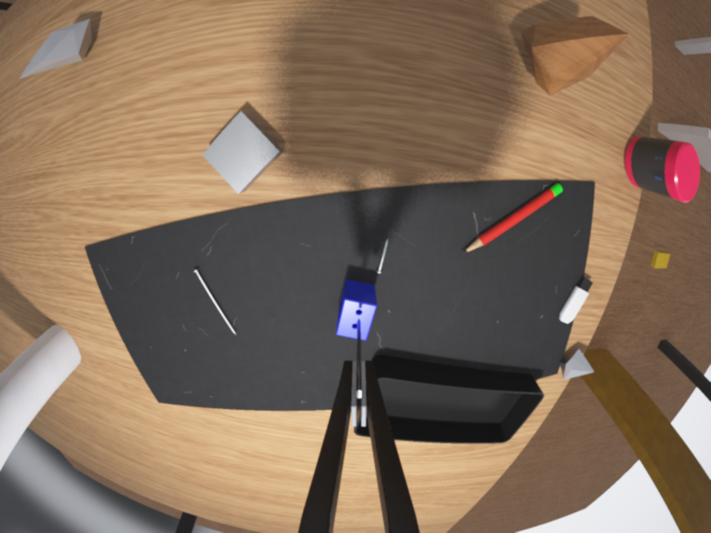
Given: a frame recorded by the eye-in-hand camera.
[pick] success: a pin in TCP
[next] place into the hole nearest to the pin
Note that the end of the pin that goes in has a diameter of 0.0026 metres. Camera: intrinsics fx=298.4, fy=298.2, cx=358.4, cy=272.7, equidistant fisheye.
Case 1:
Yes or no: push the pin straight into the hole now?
Yes. It's lined up and straight, so push it straight in.
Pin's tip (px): (358, 318)
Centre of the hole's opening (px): (358, 312)
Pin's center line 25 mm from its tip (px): (358, 339)
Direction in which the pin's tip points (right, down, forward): [0.00, -0.40, 0.92]
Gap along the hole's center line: 8.7 mm
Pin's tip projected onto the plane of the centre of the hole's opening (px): (358, 312)
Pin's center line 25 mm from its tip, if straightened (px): (358, 339)
